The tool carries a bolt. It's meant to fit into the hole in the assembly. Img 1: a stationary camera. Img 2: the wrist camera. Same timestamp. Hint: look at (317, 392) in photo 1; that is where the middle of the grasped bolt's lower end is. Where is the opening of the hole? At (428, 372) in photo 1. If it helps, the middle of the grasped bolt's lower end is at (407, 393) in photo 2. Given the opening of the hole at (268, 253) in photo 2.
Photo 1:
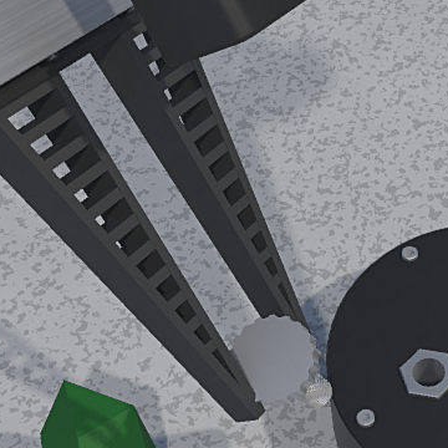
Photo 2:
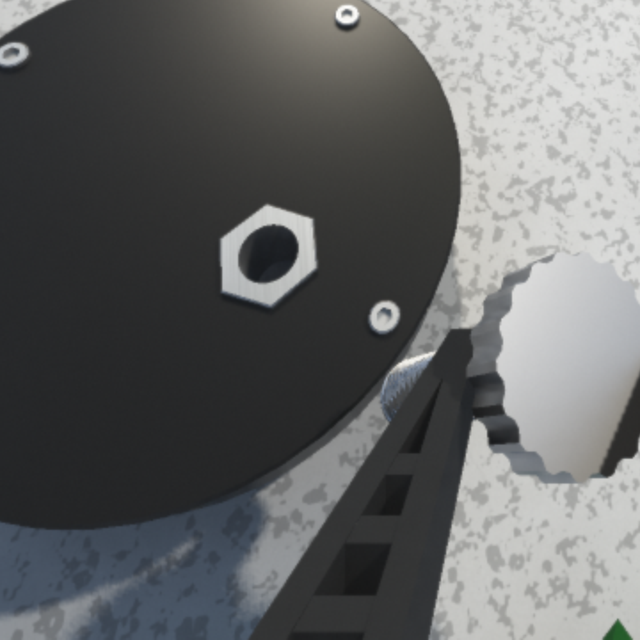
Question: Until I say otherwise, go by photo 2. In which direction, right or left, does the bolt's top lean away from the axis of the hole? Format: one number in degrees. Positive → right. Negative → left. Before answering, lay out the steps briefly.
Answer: Tip at (407, 393)
50 mm back along its center line: (545, 365)
If it were straight, that would be at (425, 363)
The difference has a component of 122.7 px right
At about 6.72 px/mm, that's 122.7 / 6.72 = 18.3 mm
Its top leans asin(18.3 / 50) = 21° that way, so its tip points left
Answer: 21
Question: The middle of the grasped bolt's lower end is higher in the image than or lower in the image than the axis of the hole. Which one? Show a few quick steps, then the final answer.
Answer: Tip at (407, 393), hole at (268, 253)
Gap along the axis ≈ 15.1 mm
Pushed straight in, it lands at (404, 399)
Its miss has a component of 142.3 px down in the image
Scale that way ≈ 5.12 px/mm
Offset = 142.3 / 5.12 = 27.8 mm
Answer: Lower
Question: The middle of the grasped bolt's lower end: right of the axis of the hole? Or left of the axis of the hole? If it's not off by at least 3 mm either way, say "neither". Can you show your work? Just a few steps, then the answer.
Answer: Tip at (407, 393), hole at (268, 253)
Gap along the axis ≈ 15.1 mm
Pushed straight in, it lands at (404, 399)
Its miss has a component of 162.6 px right
Scale that way ≈ 4.66 px/mm
Offset = 162.6 / 4.66 = 34.9 mm
Answer: Right
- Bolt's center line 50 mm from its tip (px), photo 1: (279, 364)
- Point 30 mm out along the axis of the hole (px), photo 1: (428, 329)
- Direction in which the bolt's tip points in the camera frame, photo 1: [0.10, 0.38, 0.92]
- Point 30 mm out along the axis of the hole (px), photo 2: (252, 216)
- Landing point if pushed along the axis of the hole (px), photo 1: (319, 413)
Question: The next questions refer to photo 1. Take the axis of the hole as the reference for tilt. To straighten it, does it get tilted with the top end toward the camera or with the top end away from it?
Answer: Top away
